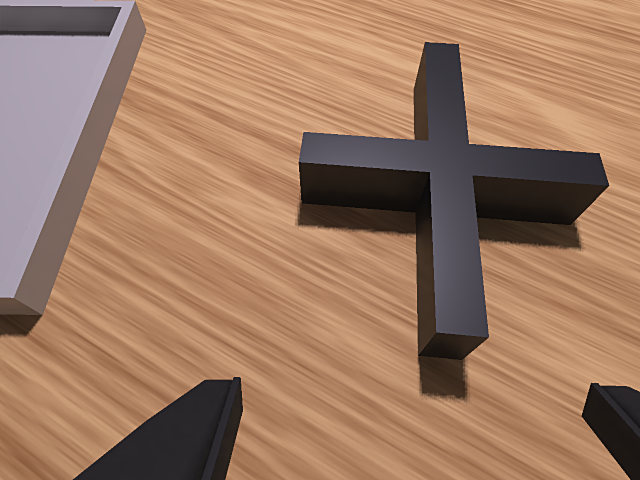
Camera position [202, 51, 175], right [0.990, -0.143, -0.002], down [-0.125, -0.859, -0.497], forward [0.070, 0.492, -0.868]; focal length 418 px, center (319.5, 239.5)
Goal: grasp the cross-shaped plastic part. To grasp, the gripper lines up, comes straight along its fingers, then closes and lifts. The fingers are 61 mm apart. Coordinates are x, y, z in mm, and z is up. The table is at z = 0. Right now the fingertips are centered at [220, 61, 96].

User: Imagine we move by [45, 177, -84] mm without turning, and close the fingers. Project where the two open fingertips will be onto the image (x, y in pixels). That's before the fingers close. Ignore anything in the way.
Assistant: [329, 84] and [437, 85]

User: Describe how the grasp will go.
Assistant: A finger hits the cross-shaped plastic part on the way in.
